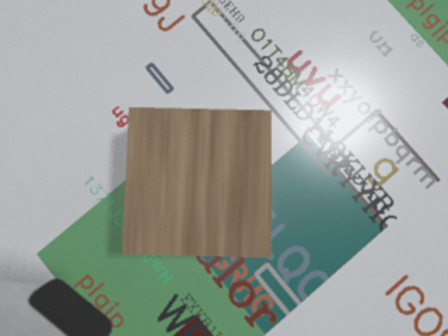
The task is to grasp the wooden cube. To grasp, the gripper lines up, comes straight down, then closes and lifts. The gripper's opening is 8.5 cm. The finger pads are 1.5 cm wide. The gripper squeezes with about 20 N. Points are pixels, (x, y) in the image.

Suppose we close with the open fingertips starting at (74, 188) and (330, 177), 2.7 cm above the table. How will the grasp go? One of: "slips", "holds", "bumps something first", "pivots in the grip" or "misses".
holds
